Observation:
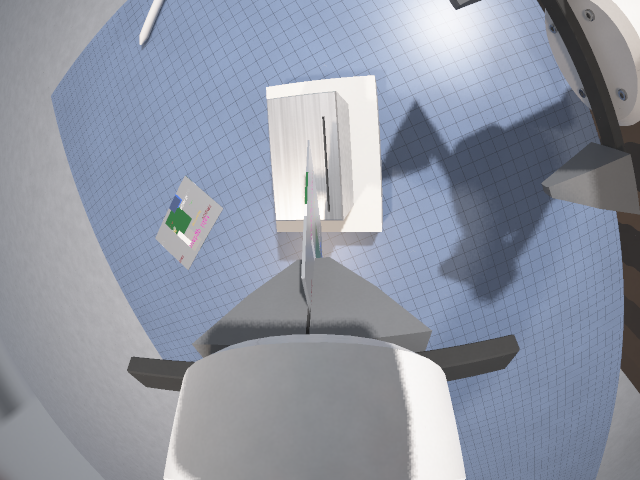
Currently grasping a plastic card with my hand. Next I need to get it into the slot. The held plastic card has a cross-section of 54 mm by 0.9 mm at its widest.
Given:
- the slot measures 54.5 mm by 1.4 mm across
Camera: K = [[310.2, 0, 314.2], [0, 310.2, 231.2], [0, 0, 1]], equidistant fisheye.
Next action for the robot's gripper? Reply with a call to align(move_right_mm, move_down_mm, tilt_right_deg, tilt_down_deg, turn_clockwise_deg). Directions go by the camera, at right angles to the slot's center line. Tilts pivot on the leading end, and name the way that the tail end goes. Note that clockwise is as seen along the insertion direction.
align(2.6, -11.5, -13, -25, 0)
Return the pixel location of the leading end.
(315, 187)
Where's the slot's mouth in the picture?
(326, 164)
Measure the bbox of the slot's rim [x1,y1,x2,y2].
[322, 117, 330, 210]
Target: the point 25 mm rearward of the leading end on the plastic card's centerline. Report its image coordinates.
(315, 216)
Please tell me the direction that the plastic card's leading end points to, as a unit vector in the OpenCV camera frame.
[0.00, -0.64, 0.77]
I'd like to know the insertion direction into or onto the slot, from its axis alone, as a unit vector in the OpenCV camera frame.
[0.24, -0.25, 0.94]
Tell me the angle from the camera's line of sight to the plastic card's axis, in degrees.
31.6
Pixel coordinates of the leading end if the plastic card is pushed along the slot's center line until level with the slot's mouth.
(321, 184)
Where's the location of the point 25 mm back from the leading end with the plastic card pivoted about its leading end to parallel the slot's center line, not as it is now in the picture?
(301, 194)
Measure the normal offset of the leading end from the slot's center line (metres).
0.0118
